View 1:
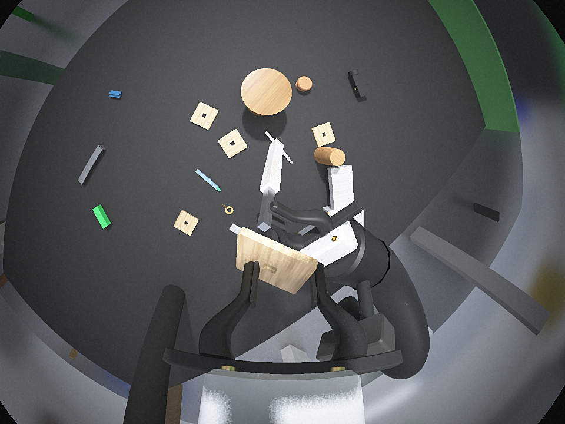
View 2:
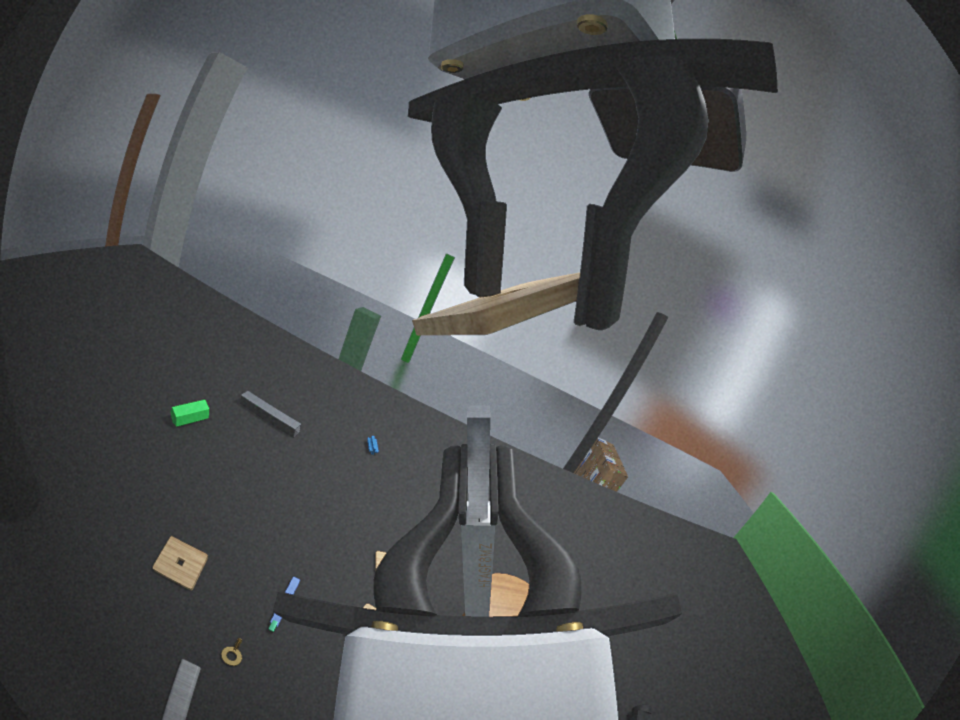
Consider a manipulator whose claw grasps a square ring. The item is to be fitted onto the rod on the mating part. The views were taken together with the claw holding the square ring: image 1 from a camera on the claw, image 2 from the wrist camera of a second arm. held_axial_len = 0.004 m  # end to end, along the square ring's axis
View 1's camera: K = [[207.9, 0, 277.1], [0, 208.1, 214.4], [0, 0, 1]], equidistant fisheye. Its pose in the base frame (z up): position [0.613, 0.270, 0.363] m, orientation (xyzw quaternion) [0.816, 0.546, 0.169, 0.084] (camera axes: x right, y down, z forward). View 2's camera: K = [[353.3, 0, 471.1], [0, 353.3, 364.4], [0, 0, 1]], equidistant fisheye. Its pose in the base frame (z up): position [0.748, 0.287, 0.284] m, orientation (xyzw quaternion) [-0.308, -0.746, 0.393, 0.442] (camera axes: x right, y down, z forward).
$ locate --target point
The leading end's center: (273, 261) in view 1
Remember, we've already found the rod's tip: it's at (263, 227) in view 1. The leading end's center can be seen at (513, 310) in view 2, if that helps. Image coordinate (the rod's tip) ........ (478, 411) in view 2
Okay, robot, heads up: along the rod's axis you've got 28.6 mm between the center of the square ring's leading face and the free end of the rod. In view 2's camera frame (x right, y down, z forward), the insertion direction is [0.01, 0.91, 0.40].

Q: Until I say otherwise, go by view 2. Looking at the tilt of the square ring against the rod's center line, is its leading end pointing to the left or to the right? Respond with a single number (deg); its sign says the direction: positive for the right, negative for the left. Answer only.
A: 17
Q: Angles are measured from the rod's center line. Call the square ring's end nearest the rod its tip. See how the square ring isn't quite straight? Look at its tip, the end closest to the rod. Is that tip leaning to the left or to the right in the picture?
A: Right
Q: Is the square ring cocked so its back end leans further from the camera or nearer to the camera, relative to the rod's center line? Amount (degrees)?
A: 9° further
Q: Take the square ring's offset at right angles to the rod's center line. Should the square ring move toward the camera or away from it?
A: away
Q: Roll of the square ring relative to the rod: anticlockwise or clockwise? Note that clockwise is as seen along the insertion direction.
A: Anticlockwise
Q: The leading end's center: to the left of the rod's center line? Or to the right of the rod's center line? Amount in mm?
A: 8.1 mm right
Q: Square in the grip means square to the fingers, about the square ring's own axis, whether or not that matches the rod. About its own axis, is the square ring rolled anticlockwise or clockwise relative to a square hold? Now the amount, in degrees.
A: 13° clockwise
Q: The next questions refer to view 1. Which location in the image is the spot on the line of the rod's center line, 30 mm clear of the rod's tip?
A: (258, 267)
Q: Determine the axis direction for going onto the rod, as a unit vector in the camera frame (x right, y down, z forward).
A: [0.05, -0.65, 0.76]
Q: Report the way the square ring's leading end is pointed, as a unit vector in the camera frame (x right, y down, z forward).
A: [0.37, -0.67, 0.64]
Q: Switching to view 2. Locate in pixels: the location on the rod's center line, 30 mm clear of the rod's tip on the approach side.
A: (478, 300)
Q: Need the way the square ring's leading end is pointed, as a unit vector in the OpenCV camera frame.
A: [0.29, 0.93, 0.22]
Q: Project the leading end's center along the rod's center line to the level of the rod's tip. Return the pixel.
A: (509, 417)
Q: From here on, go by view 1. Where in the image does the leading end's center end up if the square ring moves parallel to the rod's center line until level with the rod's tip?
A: (276, 223)
